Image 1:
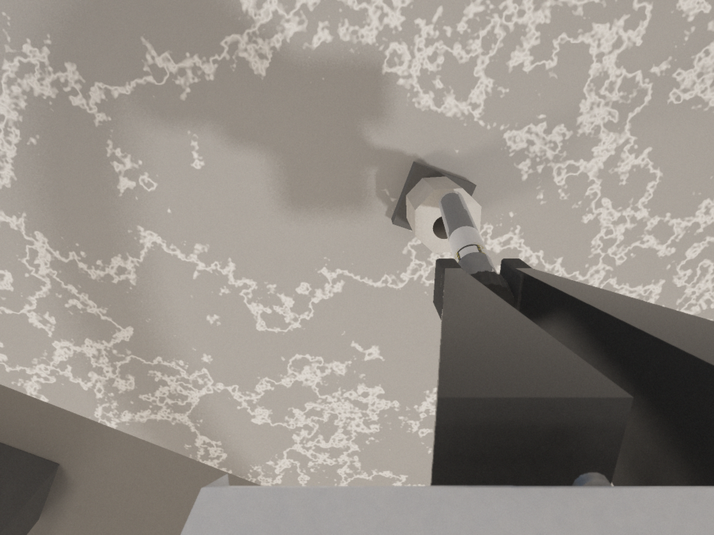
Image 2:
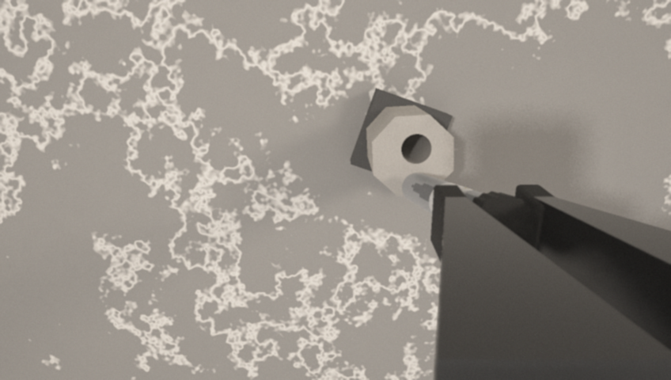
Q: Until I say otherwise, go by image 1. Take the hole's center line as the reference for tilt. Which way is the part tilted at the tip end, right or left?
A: Right
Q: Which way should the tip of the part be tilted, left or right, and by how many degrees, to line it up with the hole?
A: Left, 4 degrees
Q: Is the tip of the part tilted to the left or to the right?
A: The tip is tilted to the right.
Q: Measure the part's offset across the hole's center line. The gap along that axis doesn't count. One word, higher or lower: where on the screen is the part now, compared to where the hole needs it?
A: higher
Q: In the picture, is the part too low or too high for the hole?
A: It's too high in the picture.
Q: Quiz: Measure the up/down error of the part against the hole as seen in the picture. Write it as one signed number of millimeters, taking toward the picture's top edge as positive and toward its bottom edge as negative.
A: +19 mm
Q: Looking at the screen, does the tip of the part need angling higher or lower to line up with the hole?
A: Lower
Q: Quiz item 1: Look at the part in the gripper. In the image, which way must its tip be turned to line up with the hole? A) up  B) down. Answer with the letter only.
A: B
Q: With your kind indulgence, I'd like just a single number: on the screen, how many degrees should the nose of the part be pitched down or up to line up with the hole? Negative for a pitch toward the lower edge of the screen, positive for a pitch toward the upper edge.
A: -9°
